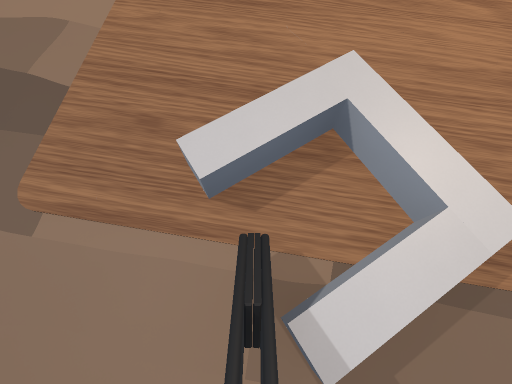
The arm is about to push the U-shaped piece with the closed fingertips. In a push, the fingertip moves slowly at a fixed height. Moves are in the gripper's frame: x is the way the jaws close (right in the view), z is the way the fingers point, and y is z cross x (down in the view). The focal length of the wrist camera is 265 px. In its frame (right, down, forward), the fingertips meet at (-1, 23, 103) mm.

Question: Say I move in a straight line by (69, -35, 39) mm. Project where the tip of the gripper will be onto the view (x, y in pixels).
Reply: (407, 139)

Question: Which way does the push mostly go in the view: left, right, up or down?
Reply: right

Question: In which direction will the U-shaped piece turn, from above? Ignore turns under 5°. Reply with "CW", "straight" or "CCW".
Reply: straight

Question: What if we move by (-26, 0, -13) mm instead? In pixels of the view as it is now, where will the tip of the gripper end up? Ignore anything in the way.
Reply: (177, 276)
